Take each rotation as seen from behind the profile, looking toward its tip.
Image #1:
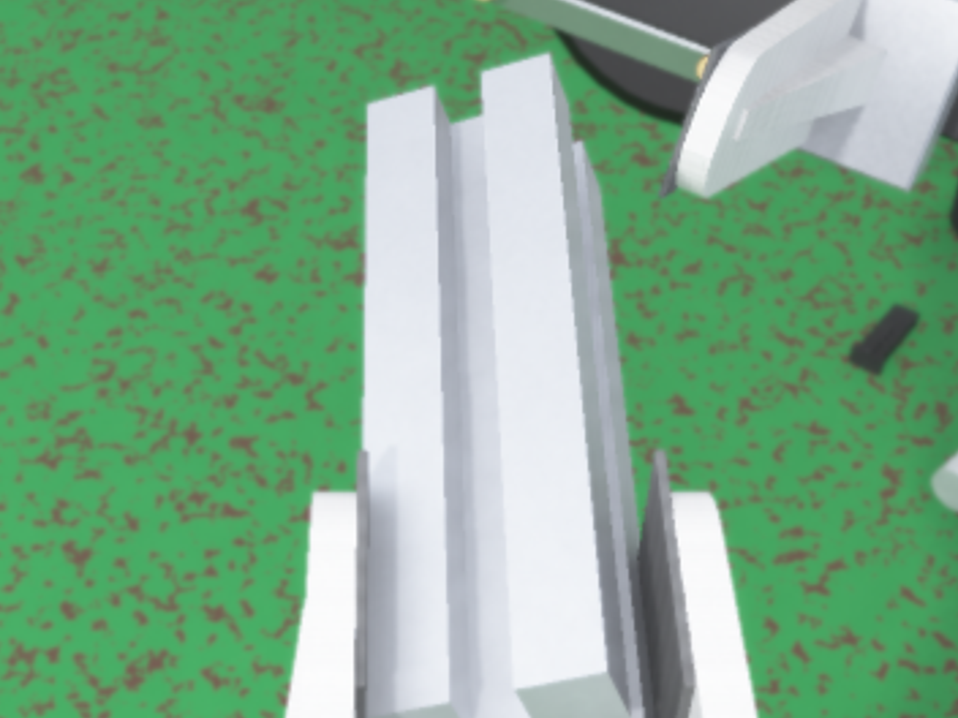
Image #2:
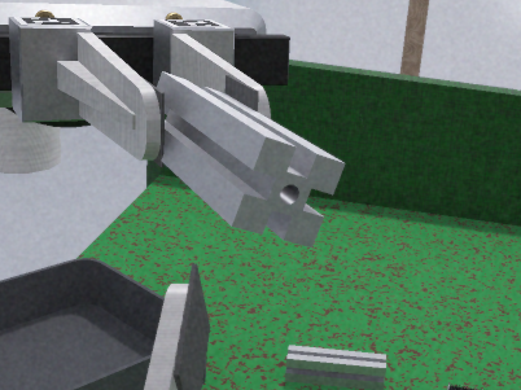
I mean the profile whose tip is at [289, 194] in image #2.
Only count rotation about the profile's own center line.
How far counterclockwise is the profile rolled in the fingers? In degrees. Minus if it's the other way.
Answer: 20
